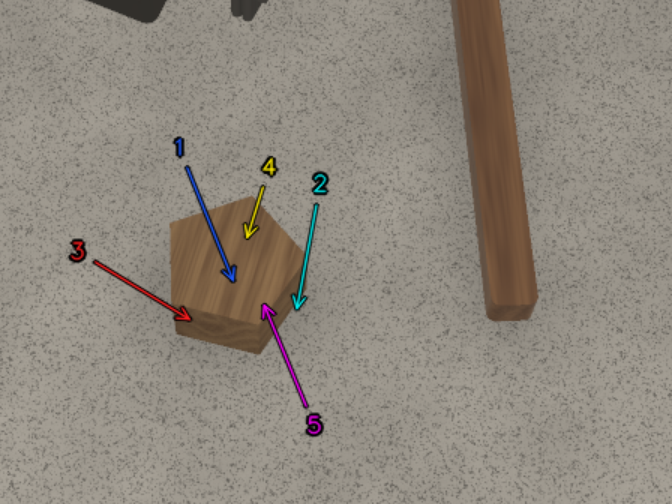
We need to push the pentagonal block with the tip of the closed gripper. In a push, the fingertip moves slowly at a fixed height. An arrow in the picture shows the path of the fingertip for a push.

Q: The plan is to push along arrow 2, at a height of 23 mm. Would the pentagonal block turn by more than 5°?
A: Yes

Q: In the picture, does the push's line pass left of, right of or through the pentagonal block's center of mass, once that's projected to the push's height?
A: Right of it

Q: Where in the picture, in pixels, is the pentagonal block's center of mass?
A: (233, 276)

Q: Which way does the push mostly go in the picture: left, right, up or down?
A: down

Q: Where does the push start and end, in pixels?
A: From (316, 204) to (297, 308)
